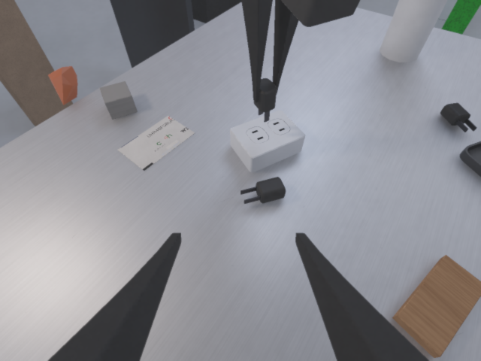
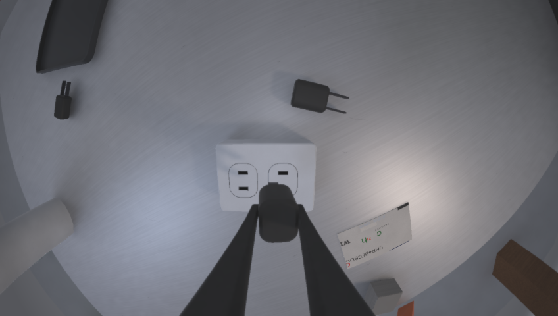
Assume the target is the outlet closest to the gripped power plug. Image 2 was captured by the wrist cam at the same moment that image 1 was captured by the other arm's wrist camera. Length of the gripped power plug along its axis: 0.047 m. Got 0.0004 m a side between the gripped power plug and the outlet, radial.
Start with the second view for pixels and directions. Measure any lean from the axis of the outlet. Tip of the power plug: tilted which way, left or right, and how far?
4° to the left
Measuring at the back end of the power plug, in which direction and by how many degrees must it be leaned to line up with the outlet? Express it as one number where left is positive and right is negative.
+4°
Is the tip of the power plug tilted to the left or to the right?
The tip is tilted to the left.
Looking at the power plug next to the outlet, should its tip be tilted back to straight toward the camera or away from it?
Its tip should be tilted back toward the camera.
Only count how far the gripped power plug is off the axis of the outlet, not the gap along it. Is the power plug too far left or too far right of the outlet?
left
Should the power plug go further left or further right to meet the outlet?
right
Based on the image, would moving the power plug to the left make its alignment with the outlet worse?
Yes
